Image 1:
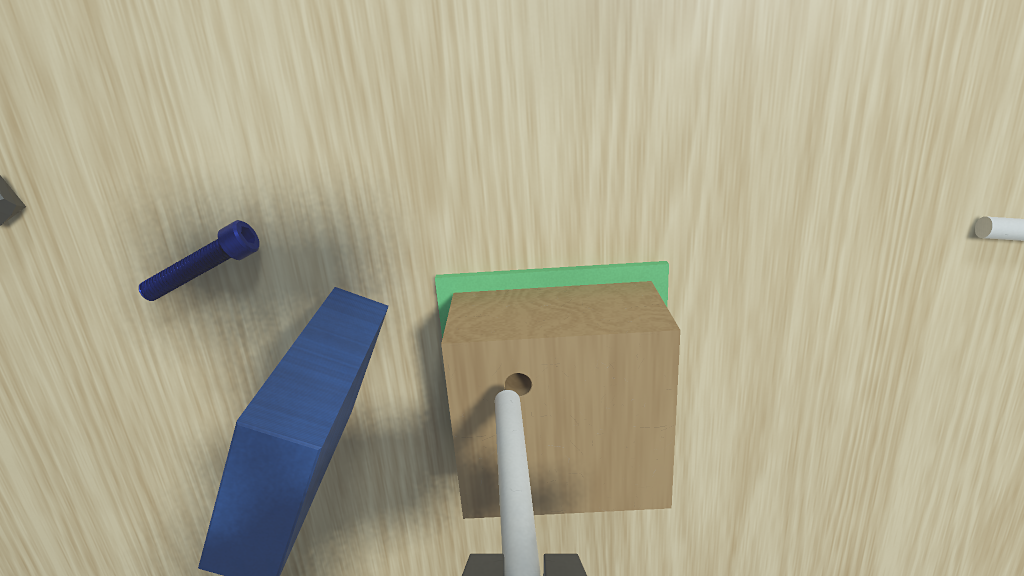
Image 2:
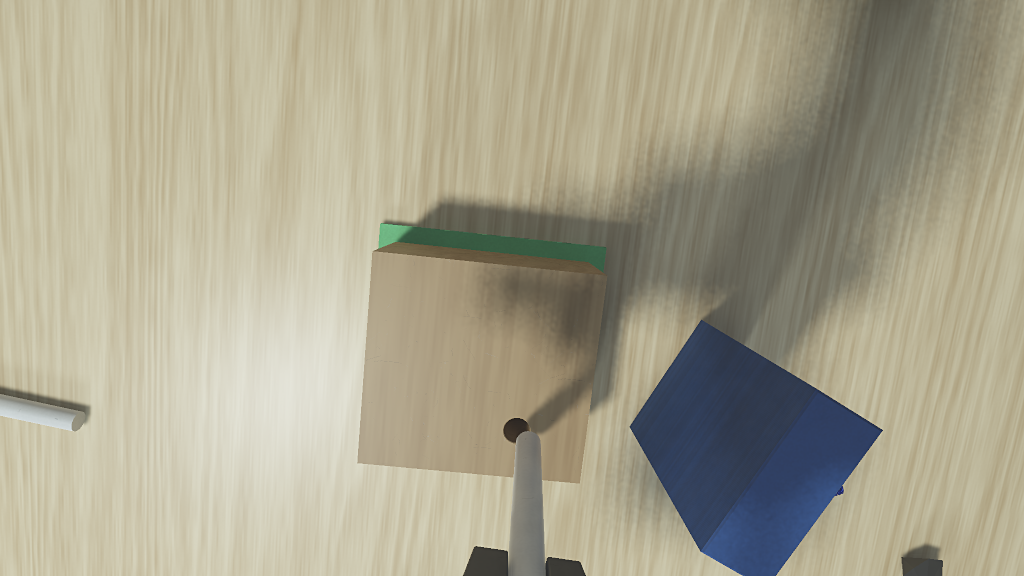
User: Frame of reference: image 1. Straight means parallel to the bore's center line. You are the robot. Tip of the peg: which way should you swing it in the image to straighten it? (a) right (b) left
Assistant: a
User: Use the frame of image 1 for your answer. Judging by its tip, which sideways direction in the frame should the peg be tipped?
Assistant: Right
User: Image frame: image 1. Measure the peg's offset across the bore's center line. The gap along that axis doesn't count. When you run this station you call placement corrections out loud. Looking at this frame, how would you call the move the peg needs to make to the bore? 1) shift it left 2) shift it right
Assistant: 2
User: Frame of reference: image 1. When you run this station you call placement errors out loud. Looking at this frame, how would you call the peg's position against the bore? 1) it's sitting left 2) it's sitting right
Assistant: 1
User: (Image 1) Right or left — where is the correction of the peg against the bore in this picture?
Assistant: Right
